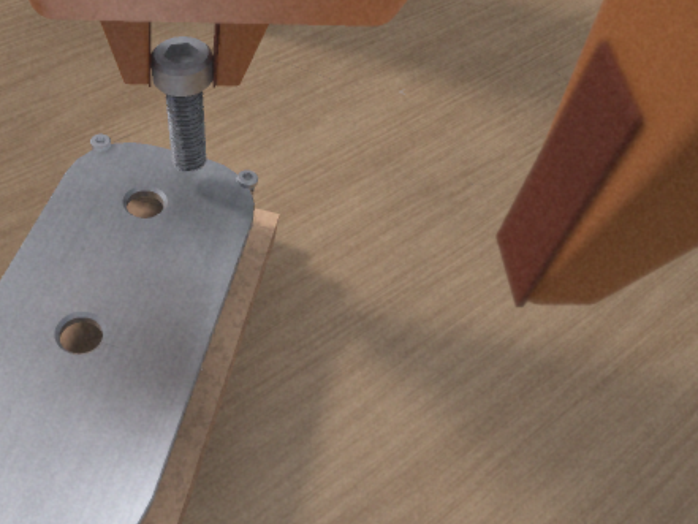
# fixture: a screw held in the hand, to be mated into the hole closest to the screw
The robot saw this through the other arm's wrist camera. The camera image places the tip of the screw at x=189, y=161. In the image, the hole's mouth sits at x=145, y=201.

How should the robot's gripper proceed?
Swing the screw's tail end 5° right, pivoting on its tip. Move the screw 12.3 mm left and 8.8 mm towards the camera. Then guide it straight in.
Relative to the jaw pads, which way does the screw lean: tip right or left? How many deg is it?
5° right
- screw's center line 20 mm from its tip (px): x=185, y=107
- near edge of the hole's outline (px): x=144, y=215
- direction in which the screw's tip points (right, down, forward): [0.05, 0.62, 0.78]
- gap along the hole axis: 7.9 mm
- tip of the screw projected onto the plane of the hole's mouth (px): x=188, y=181
